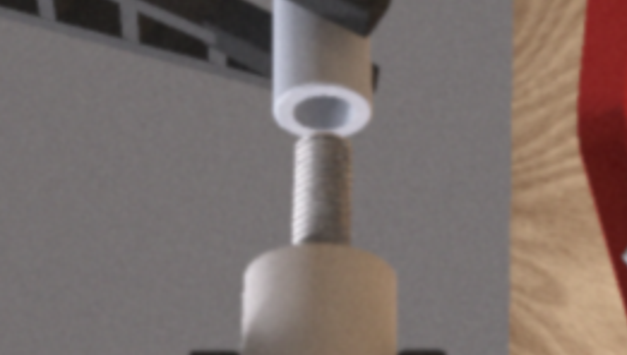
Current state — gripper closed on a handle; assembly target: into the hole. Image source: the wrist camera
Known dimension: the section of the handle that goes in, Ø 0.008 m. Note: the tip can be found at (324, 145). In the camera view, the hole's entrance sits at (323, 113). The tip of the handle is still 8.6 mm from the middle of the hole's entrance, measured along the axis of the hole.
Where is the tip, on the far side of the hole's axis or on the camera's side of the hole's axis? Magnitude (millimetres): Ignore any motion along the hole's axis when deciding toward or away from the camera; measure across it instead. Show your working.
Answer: Tip at (324, 145), hole at (323, 113)
Gap along the axis ≈ 8.6 mm
Pushed straight in, it lands at (323, 95)
Its miss has a component of 17.3 px towards the camera
Scale that way ≈ 3.96 px/mm
Offset = 17.3 / 3.96 = 4.4 mm
=> Camera's side, 4.4 mm
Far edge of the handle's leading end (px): (324, 160)
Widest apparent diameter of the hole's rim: 63 px
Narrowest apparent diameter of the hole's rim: 35 px
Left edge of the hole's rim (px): (292, 113)
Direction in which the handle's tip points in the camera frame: [-0.02, -0.87, 0.49]
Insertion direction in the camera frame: [-0.07, -0.87, 0.48]
